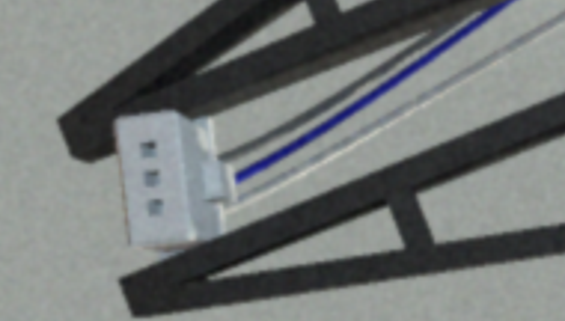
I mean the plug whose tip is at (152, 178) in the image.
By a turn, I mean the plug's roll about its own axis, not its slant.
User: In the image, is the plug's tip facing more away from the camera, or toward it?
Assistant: Toward
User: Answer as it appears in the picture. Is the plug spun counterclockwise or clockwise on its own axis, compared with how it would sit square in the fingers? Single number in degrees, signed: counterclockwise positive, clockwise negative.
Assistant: -14.5
